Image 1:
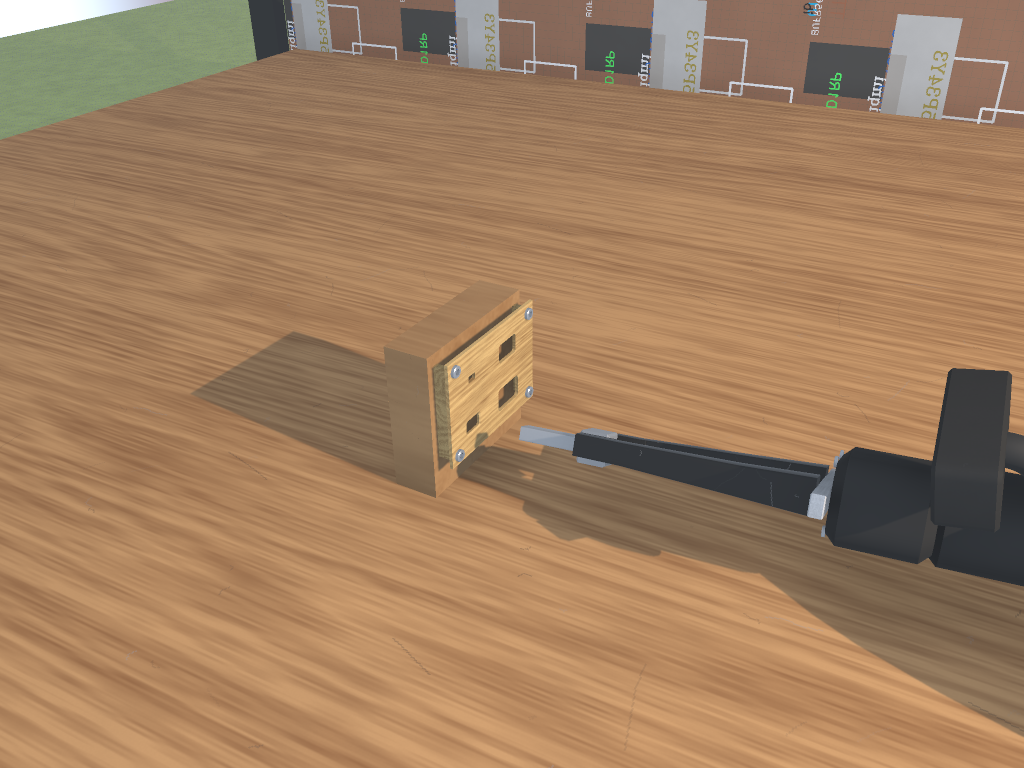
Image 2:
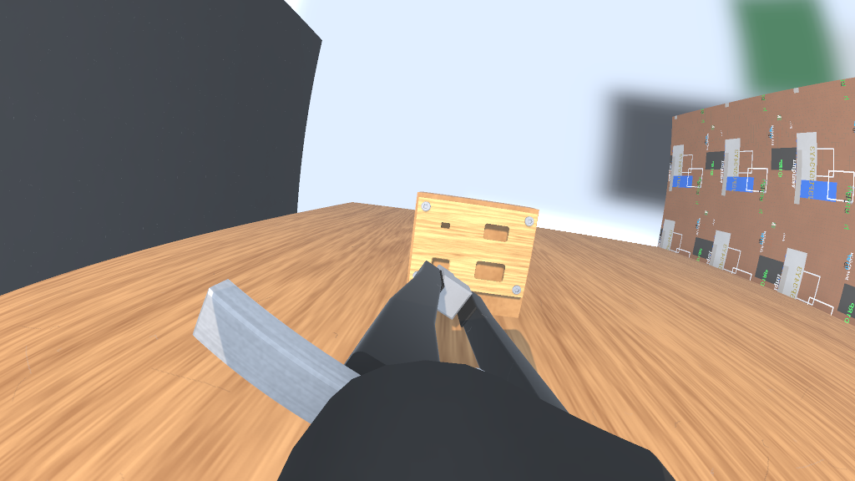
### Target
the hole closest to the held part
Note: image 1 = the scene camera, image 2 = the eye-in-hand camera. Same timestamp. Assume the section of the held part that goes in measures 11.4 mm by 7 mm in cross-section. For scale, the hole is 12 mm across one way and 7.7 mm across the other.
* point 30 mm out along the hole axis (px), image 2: (436, 276)

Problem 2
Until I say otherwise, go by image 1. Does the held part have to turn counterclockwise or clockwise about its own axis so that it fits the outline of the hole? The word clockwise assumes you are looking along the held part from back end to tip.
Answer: counterclockwise

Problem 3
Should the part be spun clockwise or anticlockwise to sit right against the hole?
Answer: anticlockwise
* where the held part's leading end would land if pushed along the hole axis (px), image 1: (477, 417)
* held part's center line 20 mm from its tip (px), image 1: (561, 440)

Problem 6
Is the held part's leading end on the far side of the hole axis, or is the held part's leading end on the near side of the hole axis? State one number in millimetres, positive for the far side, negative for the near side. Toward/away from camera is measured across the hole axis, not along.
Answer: 1.9
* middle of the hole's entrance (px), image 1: (473, 423)
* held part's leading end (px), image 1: (524, 432)
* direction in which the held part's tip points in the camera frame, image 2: [-0.02, -0.14, 0.99]

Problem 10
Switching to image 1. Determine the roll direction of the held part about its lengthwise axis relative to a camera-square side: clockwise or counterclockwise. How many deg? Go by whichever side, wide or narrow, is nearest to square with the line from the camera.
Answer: counterclockwise, 7.5°

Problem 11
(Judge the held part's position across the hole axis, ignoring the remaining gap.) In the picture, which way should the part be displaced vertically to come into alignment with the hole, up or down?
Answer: Down

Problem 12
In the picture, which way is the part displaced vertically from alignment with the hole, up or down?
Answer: Up
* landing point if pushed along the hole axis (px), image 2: (445, 262)
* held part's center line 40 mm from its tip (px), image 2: (447, 294)

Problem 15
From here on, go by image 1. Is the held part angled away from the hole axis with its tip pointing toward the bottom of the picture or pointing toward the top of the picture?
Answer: down

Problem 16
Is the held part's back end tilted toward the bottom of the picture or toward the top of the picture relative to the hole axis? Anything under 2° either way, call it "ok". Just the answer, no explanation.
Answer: up
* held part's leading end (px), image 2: (443, 273)
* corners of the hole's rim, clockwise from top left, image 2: (432, 257), (449, 260), (448, 271), (430, 268)
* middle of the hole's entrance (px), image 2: (440, 264)
